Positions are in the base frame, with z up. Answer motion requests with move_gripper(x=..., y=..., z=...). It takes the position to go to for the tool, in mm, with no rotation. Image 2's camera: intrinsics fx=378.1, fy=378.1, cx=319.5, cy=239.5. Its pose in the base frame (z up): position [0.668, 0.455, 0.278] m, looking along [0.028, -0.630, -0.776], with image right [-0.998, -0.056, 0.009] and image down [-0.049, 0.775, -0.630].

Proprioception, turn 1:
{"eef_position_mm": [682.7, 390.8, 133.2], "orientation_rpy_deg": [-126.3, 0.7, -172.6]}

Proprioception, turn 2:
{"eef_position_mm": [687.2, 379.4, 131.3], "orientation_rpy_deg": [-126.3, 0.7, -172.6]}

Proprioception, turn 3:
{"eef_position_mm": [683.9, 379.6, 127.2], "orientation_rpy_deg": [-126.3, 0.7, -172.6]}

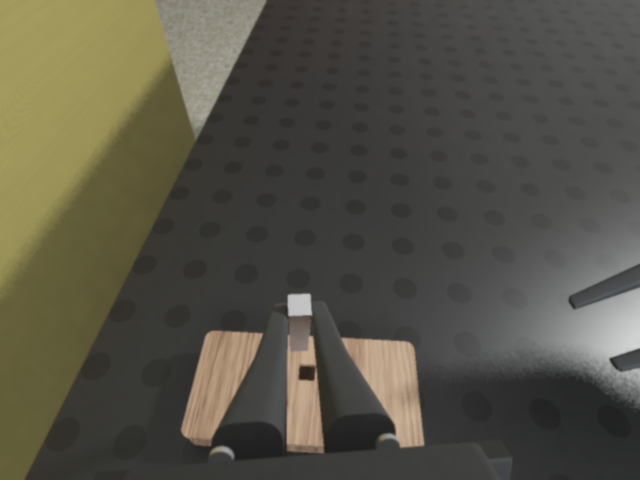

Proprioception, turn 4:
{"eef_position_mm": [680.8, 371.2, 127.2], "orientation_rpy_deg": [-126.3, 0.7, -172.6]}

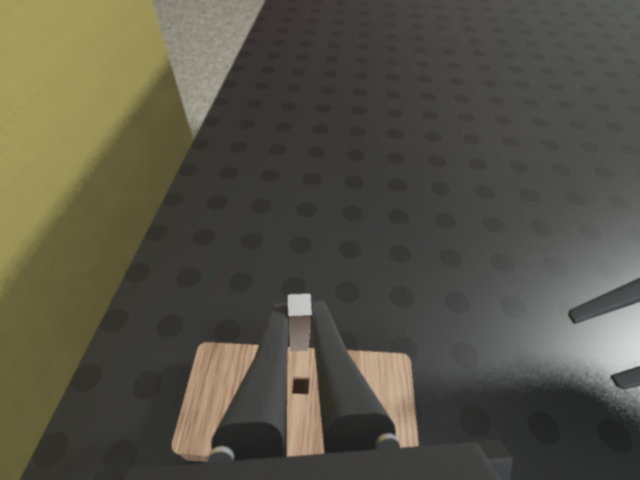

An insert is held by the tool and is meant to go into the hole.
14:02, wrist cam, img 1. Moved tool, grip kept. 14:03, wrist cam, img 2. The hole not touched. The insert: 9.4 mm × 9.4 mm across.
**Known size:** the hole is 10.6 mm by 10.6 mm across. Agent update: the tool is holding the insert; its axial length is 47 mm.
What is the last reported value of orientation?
[-126.3, 0.7, -172.6]

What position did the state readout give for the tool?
[680.8, 371.2, 127.2]

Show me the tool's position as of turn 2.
[687.2, 379.4, 131.3]

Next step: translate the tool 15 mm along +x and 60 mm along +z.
move_gripper(x=695.8, y=371.2, z=187.2)

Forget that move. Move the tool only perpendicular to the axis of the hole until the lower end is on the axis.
move_gripper(x=680.9, y=376.0, z=127.2)
